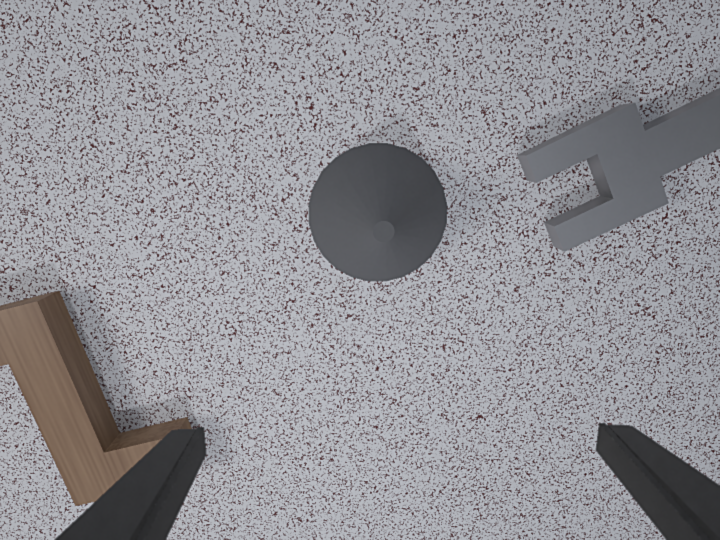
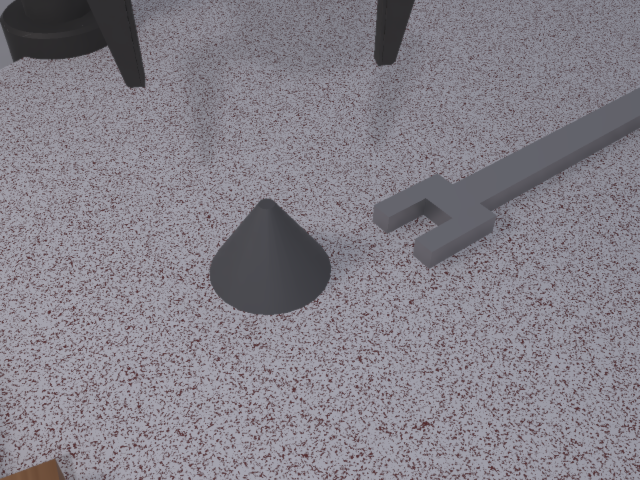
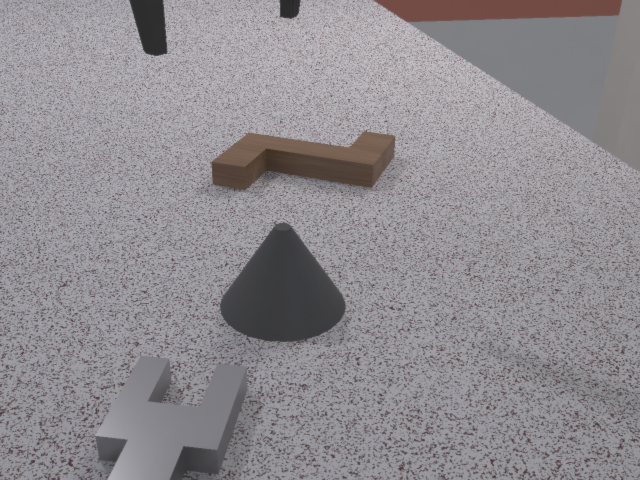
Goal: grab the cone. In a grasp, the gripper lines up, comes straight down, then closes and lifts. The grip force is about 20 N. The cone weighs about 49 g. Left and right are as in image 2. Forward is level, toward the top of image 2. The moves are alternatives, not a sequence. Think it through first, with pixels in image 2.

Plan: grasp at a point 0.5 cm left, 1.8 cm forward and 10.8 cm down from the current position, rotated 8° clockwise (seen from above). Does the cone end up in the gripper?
Open fingertips: [180, 252] and [351, 248]
Their height above the table: 2.4 cm
Way in: clear.
The fingers overlap it by 1.5 cm from their tips.
They meet a corner or a slope.
That's too steep for friction to hold.
Answer: No

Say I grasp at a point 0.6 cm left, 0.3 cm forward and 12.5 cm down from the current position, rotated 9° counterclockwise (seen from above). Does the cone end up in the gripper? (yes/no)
Open fingertips: [178, 319] and [343, 277]
Their height above the table: 0.7 cm
Way in: clear.
The fingers overlap it by 1.1 cm from their tips.
They only catch its edge, so the first finger pushes it aside.
Answer: no
